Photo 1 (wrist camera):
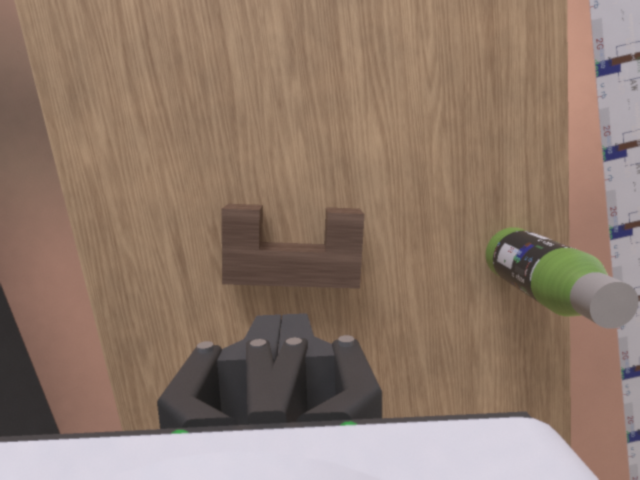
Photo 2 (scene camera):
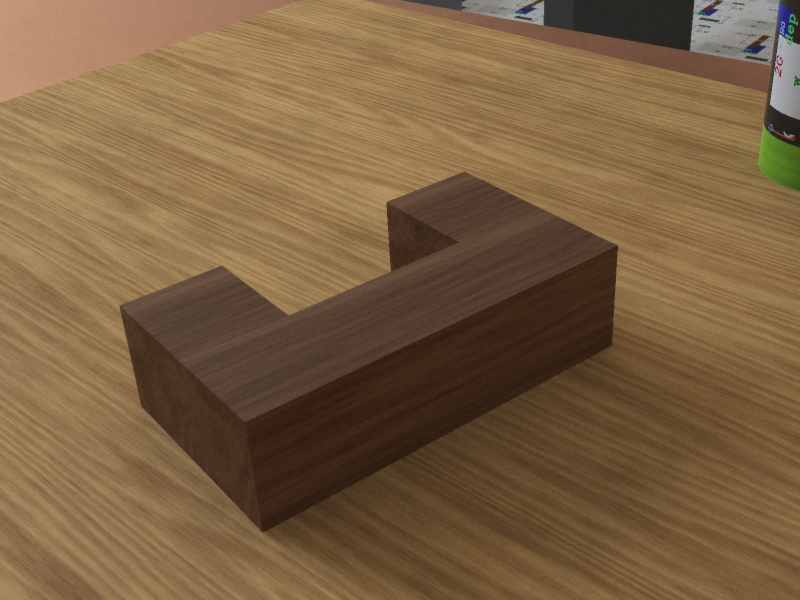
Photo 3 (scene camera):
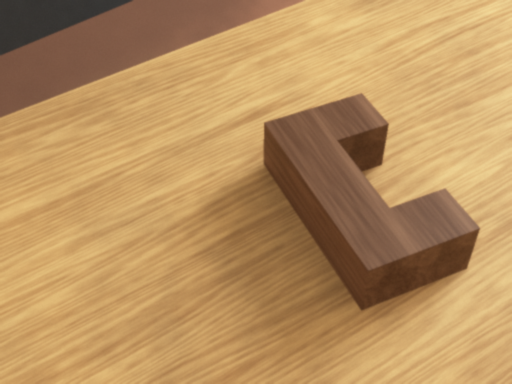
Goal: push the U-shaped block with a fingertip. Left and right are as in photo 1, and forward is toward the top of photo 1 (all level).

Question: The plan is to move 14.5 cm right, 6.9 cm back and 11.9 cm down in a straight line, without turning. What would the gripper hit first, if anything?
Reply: Nothing
